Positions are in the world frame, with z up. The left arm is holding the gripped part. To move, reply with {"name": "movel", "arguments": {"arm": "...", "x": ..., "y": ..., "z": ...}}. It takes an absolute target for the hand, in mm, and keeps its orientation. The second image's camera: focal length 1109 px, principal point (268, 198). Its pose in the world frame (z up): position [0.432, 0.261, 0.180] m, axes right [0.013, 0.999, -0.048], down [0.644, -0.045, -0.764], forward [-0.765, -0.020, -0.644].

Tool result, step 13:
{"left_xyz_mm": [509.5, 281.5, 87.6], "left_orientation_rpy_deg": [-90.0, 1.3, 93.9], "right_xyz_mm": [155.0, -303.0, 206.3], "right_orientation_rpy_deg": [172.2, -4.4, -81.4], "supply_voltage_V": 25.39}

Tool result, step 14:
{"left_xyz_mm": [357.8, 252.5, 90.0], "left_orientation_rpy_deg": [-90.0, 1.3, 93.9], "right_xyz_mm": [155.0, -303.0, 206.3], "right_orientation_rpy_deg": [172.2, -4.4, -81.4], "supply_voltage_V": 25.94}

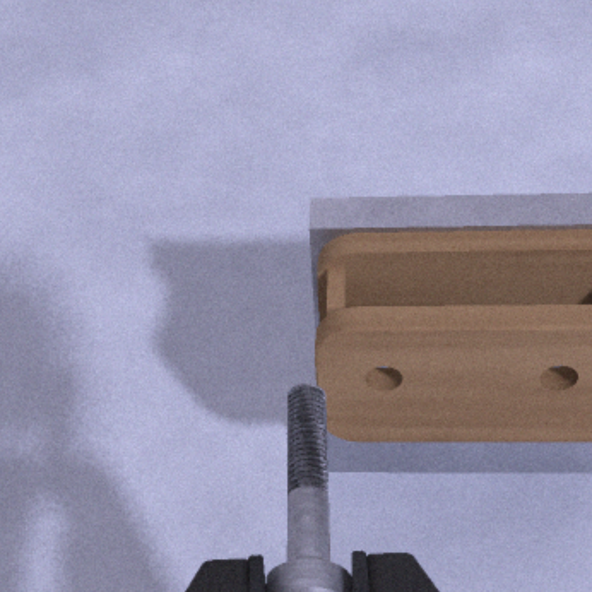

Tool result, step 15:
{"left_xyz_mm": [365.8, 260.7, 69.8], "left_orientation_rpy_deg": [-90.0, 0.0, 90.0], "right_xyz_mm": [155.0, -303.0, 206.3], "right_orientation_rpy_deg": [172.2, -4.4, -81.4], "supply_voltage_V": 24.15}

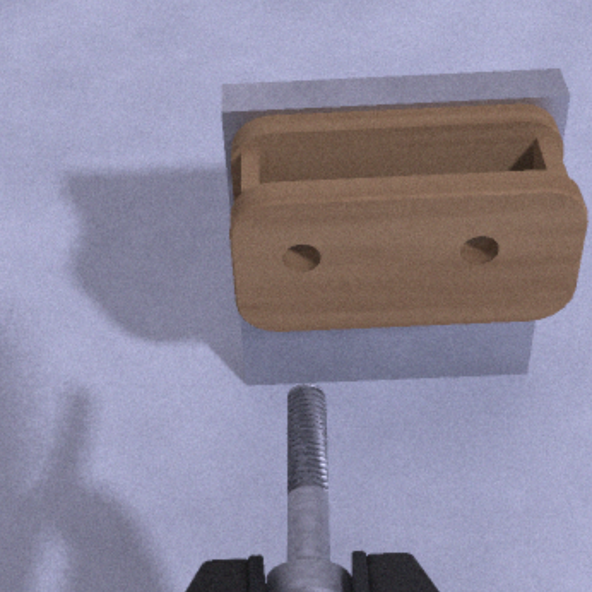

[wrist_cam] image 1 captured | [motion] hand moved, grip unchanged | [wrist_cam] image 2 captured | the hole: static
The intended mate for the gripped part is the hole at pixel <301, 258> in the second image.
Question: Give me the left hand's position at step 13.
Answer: [509.5, 281.5, 87.6]
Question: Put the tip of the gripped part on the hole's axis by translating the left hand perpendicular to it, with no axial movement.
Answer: {"name": "movel", "arguments": {"arm": "left", "x": 365.8, "y": 261.1, "z": 57.2}}
